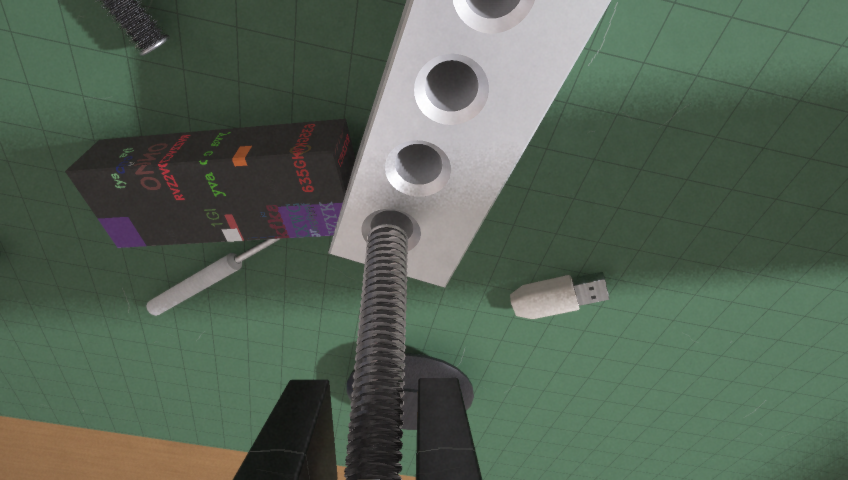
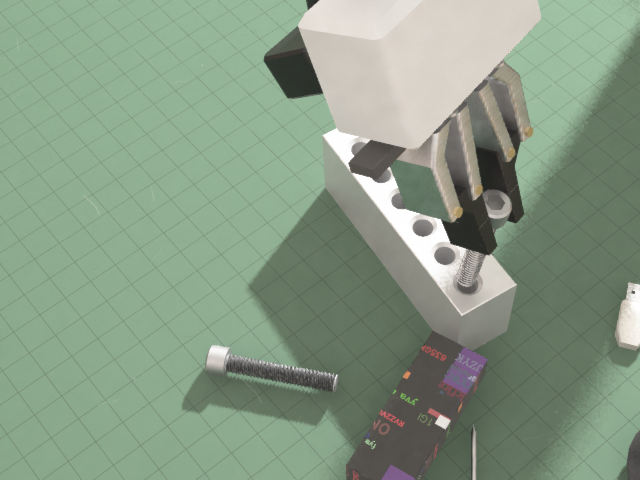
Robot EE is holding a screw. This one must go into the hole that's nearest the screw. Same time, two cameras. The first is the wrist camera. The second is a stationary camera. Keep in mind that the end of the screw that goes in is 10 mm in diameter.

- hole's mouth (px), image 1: (391, 232)
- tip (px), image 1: (387, 237)
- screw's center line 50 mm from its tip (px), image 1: (374, 446)
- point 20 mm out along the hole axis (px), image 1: (381, 291)
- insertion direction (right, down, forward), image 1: [0.05, -0.65, 0.76]
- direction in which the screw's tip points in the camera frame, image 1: [-0.01, -0.73, 0.68]
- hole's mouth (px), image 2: (467, 282)
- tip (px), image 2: (465, 278)
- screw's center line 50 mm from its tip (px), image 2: (486, 224)
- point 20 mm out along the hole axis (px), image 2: (470, 261)
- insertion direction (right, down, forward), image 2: [0.04, 0.54, 0.84]
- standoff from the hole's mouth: 3.2 mm
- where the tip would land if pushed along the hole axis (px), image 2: (465, 281)
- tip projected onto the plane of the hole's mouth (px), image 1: (389, 228)
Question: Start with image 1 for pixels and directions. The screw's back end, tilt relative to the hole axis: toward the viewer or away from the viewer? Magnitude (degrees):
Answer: away, 5°
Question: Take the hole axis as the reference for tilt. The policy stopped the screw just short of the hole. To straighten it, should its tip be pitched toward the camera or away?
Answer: Its tip should be pitched away from the camera.
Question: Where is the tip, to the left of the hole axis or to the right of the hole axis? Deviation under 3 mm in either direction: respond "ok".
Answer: ok
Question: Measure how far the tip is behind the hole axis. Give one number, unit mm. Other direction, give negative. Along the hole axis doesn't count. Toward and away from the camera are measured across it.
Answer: -1.0
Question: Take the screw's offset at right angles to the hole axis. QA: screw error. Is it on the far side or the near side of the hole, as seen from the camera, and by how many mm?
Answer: Near side, 1.0 mm
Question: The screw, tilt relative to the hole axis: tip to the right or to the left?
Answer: left
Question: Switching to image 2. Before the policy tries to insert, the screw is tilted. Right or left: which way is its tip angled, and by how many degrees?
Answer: Left, 7 degrees
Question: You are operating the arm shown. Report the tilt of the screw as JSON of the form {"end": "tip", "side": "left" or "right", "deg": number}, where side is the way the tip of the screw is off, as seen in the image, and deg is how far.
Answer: {"end": "tip", "side": "left", "deg": 7}
